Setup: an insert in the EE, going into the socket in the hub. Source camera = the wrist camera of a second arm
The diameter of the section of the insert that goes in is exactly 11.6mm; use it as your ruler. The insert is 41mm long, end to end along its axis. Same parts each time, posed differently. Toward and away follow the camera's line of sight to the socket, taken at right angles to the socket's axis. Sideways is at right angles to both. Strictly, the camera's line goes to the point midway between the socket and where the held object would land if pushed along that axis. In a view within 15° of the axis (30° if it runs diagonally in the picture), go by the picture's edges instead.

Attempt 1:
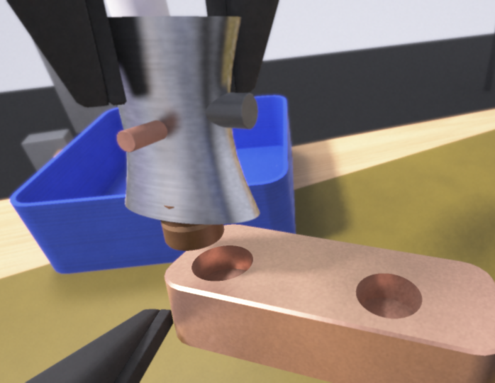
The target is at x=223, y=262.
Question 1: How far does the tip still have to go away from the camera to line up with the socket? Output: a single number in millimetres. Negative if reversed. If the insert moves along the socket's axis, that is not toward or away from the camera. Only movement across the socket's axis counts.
1
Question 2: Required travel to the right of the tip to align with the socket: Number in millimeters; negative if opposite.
5

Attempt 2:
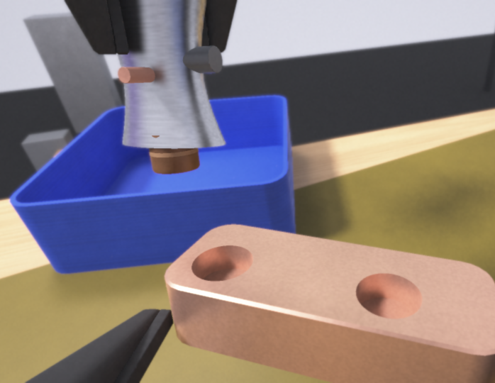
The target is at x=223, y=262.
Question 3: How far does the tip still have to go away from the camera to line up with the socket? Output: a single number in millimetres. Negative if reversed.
-26
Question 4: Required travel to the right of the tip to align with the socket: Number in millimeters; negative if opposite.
7

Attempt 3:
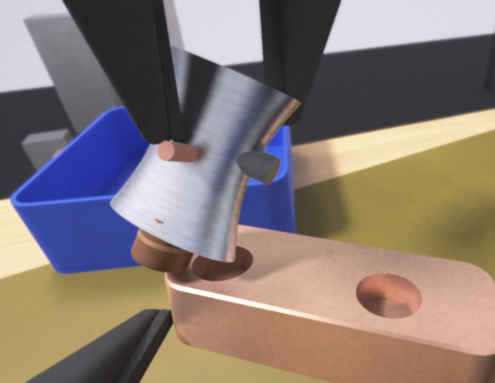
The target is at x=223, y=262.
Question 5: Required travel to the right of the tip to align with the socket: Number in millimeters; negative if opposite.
12

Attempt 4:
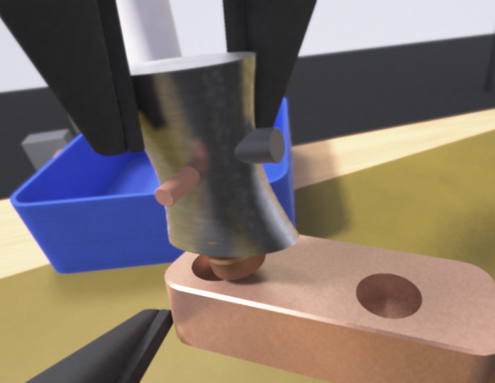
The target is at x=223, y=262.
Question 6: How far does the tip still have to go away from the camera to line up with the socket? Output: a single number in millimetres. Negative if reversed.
4
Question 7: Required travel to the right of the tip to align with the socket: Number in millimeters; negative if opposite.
-4

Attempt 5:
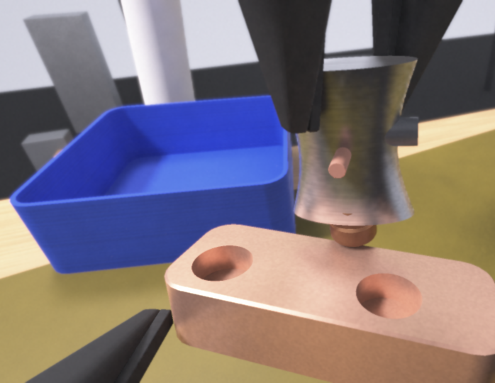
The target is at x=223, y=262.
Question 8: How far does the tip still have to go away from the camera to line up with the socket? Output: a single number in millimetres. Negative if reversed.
-7
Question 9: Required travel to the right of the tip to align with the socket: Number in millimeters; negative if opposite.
-31

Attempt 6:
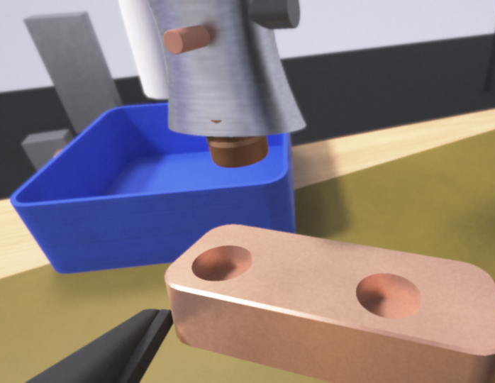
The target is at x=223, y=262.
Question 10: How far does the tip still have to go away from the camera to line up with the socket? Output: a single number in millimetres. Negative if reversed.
-2
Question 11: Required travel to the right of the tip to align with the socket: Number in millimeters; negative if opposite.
-6

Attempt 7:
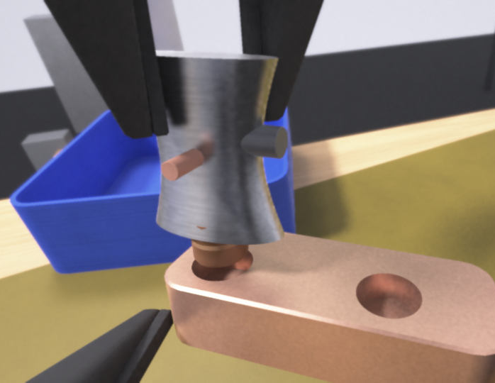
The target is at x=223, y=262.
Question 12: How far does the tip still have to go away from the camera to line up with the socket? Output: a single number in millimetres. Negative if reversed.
0
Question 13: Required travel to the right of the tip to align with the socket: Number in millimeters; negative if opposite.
0

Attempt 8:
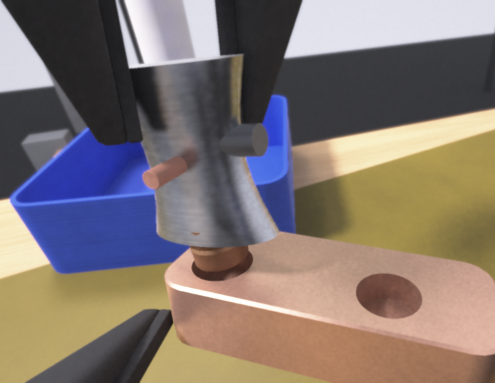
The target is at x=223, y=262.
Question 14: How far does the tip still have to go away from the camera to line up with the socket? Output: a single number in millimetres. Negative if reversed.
0
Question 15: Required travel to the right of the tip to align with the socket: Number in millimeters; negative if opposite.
0
